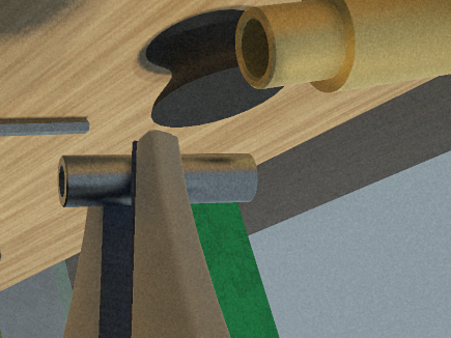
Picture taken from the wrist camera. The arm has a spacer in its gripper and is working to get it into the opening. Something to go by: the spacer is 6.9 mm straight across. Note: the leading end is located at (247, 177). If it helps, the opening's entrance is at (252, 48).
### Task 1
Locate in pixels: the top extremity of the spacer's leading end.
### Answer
(247, 153)
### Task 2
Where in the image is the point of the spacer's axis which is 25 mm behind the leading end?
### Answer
(73, 181)
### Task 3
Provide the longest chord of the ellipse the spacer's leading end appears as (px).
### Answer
49 px
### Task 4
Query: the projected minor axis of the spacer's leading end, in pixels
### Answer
20 px
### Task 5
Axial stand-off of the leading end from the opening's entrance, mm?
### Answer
2.7 mm
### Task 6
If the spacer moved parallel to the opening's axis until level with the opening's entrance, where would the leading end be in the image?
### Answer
(264, 174)
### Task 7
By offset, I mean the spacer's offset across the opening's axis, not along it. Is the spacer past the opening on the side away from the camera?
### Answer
Yes
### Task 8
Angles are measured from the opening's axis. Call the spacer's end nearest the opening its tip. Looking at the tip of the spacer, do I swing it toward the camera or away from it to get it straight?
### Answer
Away
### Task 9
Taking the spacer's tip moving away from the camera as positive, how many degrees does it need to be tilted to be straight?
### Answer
3°
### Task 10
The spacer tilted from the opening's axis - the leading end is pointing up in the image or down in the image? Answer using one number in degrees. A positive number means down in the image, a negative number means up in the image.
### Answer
9
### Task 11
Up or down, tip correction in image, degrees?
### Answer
Up 9°
